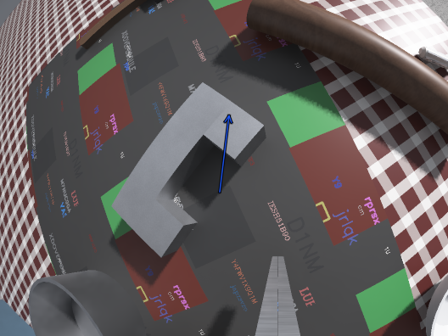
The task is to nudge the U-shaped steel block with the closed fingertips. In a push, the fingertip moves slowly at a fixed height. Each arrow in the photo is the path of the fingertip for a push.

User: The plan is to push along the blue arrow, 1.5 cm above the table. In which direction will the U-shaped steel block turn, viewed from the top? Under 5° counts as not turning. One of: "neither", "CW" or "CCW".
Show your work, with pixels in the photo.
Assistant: The push goes from (219, 192) to (229, 115).
In the photo, it goes mostly up.
The center of mass is at (181, 165).
The push's line passes right of the center of mass.
Pushing up, right of the center of mass, turns it counterclockwise.
Answer: CCW
